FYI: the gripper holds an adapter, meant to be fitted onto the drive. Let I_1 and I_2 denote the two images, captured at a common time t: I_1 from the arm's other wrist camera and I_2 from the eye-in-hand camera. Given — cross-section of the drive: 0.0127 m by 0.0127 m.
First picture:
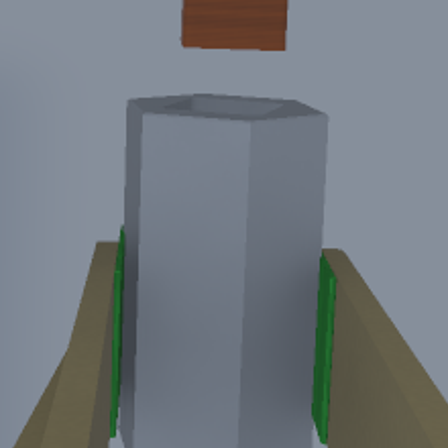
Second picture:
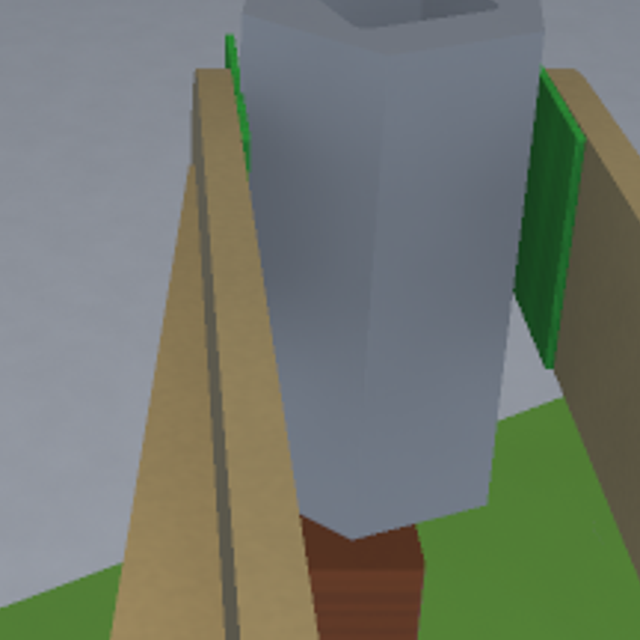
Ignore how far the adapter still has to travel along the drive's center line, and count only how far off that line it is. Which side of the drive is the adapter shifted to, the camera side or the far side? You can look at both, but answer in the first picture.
The far side, 1.4 mm.
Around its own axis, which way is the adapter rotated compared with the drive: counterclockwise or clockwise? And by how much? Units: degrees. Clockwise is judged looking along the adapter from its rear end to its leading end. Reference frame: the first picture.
Counterclockwise, 20°
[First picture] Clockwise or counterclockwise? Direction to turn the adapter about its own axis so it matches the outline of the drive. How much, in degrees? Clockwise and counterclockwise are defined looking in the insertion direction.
Clockwise, 20°
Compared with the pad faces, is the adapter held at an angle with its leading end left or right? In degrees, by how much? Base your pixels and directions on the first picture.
0°
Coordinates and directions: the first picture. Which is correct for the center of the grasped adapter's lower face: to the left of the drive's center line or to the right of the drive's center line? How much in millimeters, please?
Left, 0.5 mm
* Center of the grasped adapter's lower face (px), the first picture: (224, 106)
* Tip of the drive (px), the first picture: (231, 44)
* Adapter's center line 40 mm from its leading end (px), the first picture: (213, 400)
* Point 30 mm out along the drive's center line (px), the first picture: (221, 272)
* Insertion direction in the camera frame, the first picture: [0.03, -0.99, -0.14]
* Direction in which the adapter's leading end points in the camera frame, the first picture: [0.03, -0.99, -0.13]
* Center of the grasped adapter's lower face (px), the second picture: (358, 449)
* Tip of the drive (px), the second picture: (351, 526)
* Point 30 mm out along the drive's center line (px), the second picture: (372, 257)
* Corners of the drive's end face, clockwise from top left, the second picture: (280, 486), (406, 486), (427, 570), (291, 570)
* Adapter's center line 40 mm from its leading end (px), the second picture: (387, 63)
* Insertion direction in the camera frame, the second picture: [0.00, 0.89, 0.45]
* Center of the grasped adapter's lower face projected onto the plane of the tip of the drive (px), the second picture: (353, 517)
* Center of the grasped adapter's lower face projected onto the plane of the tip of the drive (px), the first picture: (227, 43)
